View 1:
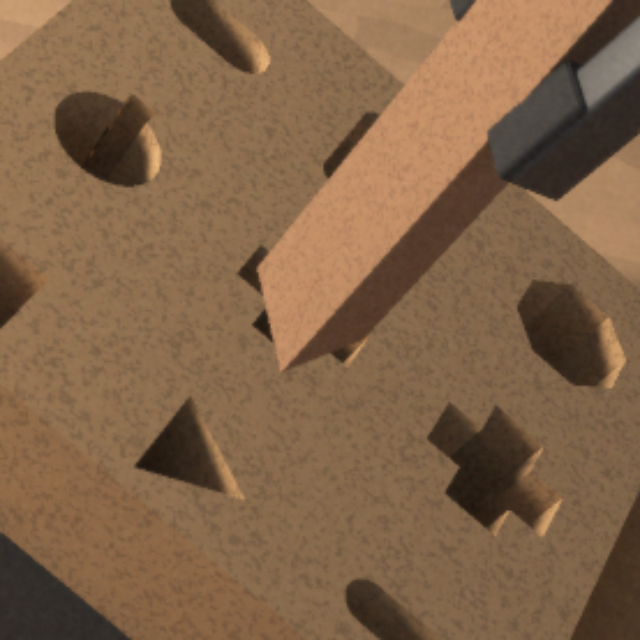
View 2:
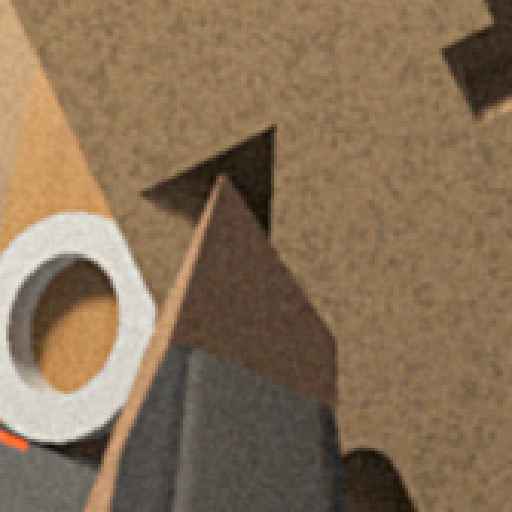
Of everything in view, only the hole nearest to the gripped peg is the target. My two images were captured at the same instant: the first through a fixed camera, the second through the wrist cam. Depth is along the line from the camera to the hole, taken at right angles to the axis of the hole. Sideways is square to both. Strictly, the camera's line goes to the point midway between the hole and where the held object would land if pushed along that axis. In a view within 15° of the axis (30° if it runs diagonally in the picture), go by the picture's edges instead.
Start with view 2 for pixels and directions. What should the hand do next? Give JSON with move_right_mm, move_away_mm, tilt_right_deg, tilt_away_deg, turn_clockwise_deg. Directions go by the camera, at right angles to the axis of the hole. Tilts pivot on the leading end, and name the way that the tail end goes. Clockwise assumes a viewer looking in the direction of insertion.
{"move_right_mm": -4.8, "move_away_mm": 5.6, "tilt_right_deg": -1, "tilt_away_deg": 3, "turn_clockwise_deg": 39}
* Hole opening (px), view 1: (190, 453)
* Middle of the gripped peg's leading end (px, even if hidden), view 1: (298, 329)
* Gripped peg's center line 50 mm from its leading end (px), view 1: (450, 155)
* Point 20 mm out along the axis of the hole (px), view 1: (237, 402)
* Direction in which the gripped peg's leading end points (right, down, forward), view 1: [-0.46, 0.50, 0.73]
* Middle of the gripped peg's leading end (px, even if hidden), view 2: (234, 286)
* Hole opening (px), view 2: (227, 201)
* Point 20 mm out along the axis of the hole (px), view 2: (208, 253)
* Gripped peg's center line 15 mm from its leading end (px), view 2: (222, 340)
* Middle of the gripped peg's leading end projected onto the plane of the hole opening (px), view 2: (266, 178)
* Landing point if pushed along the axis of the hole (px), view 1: (204, 431)
